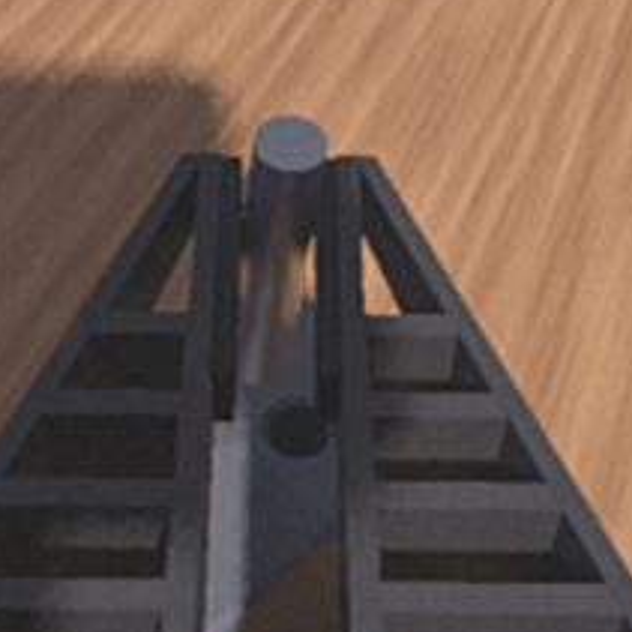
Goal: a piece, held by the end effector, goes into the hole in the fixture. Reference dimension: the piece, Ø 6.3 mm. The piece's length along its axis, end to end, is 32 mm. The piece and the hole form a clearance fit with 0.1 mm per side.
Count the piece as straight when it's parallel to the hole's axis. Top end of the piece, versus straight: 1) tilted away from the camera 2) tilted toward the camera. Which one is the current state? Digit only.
2
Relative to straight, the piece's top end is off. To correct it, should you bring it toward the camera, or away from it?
away
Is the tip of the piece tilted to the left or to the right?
The tip is tilted to the left.
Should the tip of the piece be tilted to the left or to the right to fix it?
The tip should be tilted to the right.
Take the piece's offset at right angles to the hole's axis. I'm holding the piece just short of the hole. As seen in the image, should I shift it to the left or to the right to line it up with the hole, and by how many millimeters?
To the right, 4.2 mm
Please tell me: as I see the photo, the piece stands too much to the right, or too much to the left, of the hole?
Too much to the left
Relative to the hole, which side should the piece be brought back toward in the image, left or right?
Right
